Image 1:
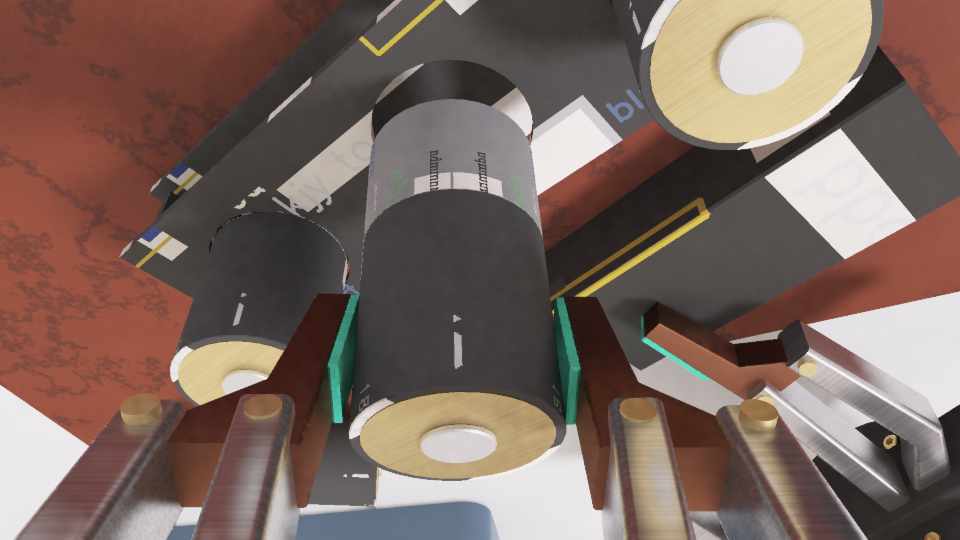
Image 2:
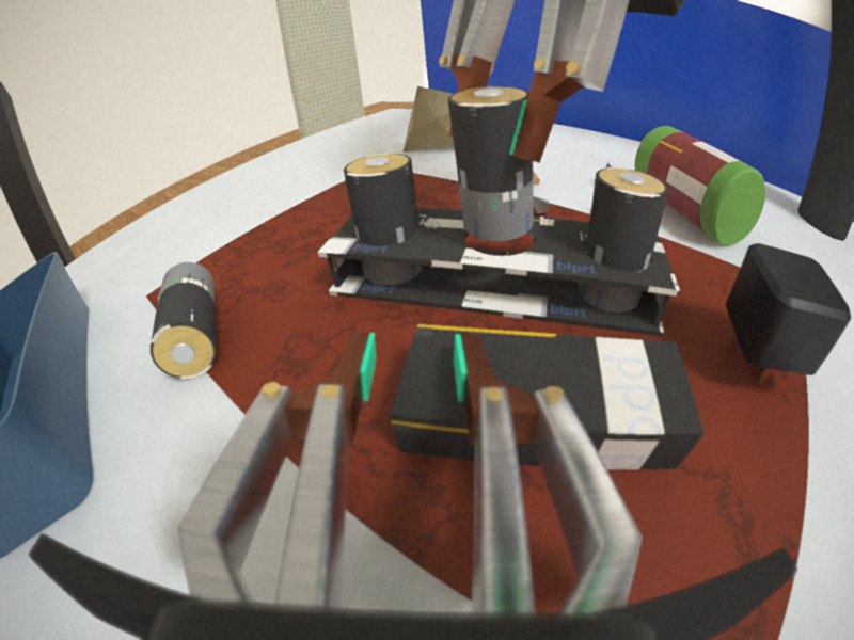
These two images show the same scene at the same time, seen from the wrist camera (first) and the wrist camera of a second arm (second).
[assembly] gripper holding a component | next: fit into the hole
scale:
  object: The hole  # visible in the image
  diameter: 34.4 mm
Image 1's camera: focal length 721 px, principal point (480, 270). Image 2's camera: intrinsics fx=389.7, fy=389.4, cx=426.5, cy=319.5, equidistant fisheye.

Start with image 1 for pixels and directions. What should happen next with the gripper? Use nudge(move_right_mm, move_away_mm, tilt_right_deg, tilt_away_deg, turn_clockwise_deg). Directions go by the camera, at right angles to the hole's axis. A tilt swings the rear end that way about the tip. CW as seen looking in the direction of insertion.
nudge(0.0, -1.2, -2, -5, 0)
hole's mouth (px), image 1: (452, 132)
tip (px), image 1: (451, 162)
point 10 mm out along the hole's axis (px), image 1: (451, 162)
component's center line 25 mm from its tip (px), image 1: (453, 257)
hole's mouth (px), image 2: (499, 237)
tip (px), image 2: (498, 222)
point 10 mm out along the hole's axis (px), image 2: (500, 219)
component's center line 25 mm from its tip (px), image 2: (495, 174)
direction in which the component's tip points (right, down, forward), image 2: [0.15, 0.70, 0.70]
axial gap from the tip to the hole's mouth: 8.8 mm
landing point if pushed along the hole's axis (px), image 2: (497, 238)
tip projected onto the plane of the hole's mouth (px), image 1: (452, 137)
